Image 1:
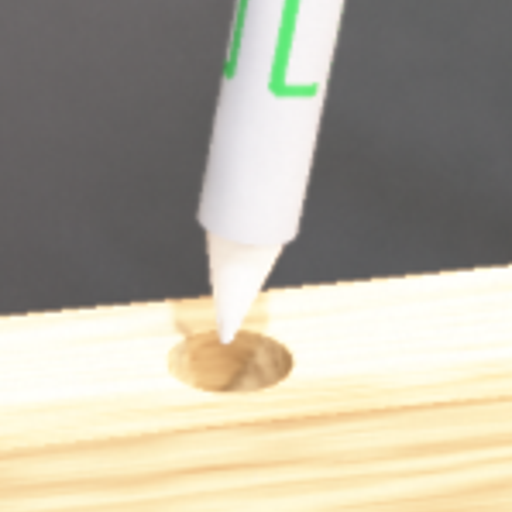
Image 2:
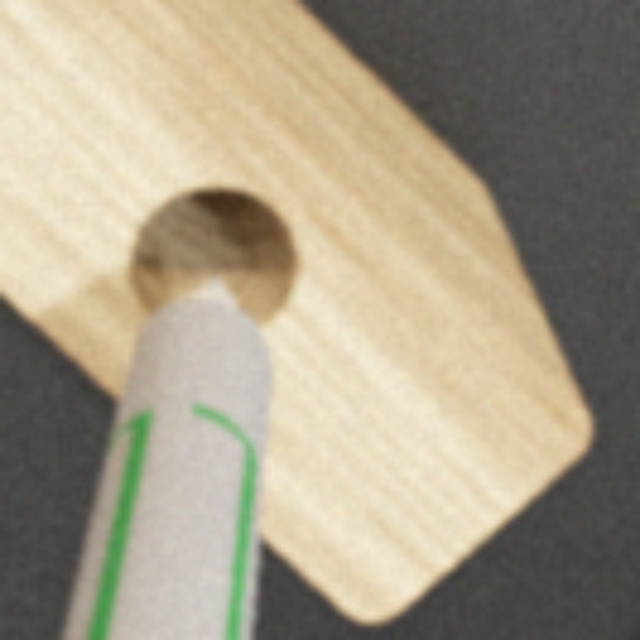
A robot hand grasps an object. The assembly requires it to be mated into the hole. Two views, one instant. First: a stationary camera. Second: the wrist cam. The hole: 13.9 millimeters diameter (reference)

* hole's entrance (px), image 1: (229, 358)
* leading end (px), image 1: (224, 341)
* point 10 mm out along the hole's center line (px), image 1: (230, 278)
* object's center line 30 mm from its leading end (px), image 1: (274, 81)
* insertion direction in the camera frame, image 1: [0.03, 0.84, 0.55]
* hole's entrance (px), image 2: (213, 267)
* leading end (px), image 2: (215, 287)
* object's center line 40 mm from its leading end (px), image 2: (171, 558)
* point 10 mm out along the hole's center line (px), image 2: (225, 332)
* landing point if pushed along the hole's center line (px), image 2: (213, 275)
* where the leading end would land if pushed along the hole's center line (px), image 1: (224, 356)
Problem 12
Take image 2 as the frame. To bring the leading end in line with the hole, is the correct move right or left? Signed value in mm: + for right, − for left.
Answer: 0.1
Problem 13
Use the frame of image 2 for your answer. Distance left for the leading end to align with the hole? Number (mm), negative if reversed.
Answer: -0.1
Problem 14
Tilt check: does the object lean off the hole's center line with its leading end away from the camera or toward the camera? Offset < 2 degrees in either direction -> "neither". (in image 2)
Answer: away
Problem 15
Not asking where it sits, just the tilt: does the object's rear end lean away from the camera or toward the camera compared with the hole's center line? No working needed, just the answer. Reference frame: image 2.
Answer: toward
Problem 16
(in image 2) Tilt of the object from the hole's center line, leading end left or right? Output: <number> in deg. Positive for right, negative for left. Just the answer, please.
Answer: 8
